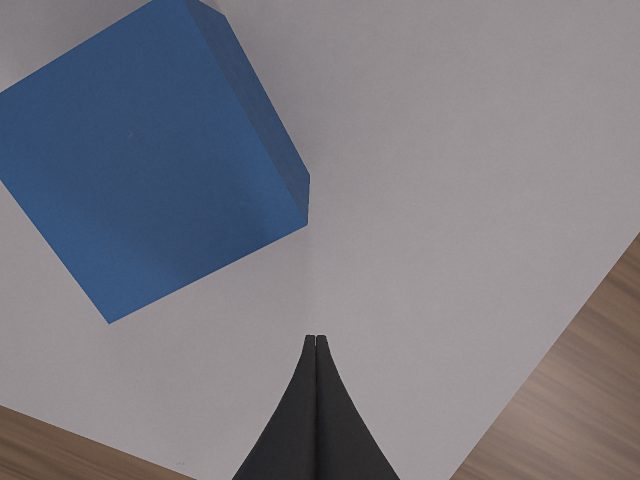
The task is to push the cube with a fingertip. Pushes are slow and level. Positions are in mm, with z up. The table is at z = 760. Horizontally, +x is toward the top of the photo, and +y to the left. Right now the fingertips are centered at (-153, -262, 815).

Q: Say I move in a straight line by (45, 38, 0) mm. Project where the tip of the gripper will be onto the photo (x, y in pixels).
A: (173, 199)

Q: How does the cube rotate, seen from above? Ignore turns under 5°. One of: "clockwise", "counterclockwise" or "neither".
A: neither

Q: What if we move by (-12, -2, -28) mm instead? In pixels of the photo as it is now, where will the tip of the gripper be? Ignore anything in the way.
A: (319, 332)

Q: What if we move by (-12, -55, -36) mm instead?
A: (459, 322)

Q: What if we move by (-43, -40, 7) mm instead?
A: (442, 473)

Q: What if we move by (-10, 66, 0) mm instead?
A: (101, 374)

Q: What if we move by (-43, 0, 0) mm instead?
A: (315, 457)

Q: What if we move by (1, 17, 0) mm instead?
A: (257, 342)

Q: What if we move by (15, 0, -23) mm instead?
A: (315, 269)
